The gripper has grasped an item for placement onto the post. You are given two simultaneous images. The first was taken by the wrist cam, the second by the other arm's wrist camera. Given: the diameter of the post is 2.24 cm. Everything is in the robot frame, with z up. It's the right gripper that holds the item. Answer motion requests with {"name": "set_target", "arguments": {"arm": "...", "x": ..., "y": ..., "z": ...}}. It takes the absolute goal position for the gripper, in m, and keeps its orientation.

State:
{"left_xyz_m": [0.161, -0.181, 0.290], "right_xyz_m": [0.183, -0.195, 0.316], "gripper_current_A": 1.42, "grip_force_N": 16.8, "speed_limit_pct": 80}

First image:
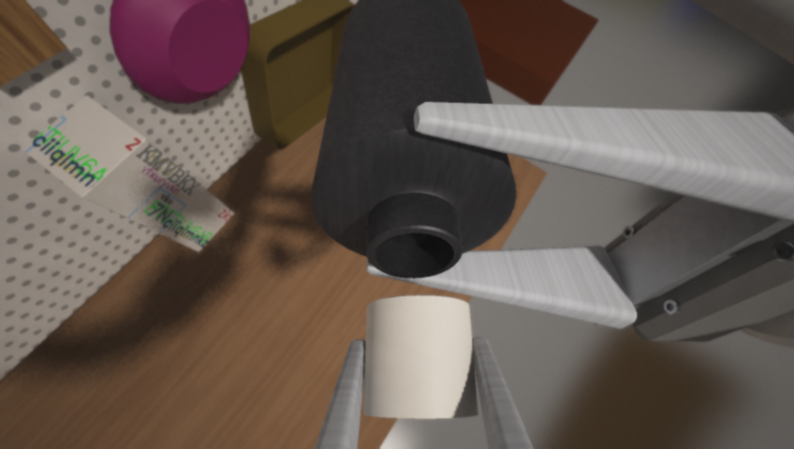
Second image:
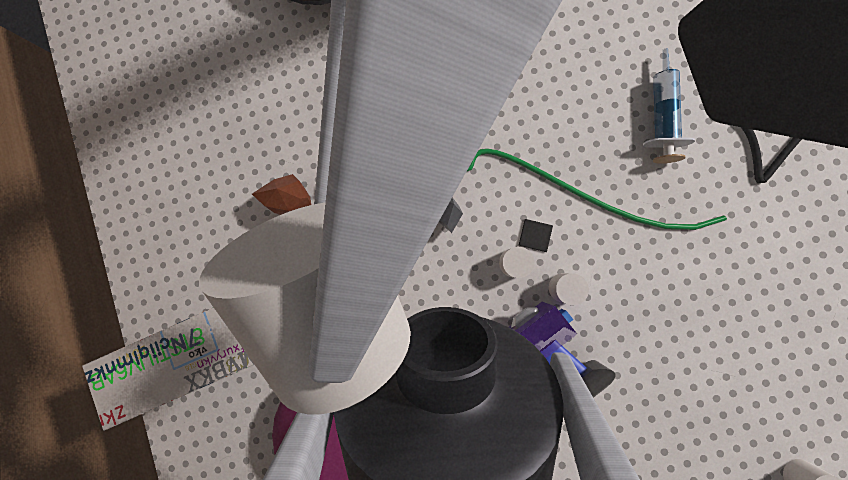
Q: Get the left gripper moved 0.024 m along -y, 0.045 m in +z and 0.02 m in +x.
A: {"name": "set_target", "arguments": {"arm": "left", "x": 0.181, "y": -0.205, "z": 0.335}}
